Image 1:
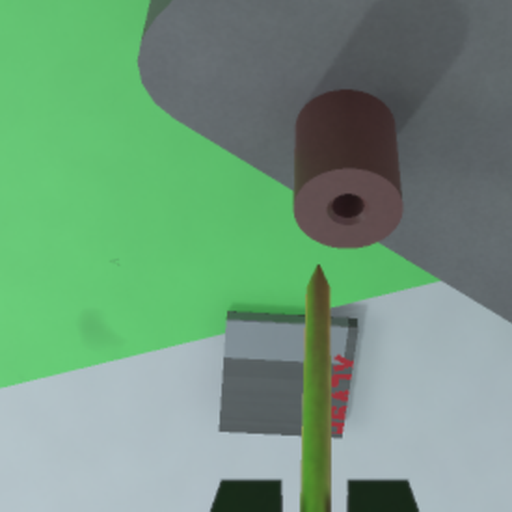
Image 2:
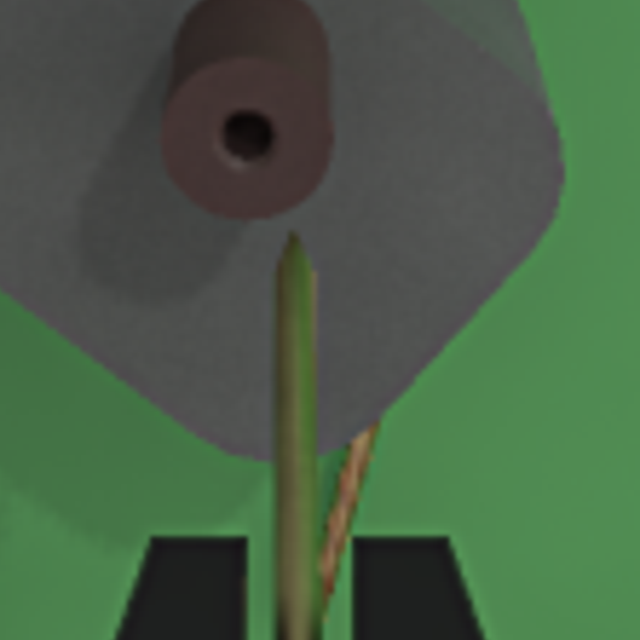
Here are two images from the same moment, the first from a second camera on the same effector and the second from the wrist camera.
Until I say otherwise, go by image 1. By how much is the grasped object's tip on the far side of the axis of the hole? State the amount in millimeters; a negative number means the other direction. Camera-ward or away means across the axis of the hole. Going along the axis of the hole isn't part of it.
-2
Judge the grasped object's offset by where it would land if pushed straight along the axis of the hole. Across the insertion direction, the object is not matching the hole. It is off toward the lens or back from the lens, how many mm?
Toward the lens, 2 mm.
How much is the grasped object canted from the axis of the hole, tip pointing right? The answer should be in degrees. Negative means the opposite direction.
0.4
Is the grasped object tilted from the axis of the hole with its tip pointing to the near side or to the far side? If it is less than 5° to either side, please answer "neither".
far side
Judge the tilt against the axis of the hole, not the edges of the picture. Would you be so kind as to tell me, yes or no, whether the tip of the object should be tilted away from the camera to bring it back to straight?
No
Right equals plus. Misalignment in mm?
-4 mm
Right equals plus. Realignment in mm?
4 mm
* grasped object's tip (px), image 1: x=318, y=265
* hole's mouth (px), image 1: x=348, y=209
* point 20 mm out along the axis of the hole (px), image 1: x=353, y=352
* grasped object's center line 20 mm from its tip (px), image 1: x=316, y=403
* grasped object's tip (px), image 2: x=293, y=232
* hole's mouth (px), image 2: x=246, y=140
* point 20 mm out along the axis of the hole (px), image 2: x=237, y=289
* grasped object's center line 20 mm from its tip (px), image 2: x=296, y=463
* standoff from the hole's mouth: 10 mm
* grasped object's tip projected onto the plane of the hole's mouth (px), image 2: x=294, y=161
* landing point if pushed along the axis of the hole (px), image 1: x=318, y=199
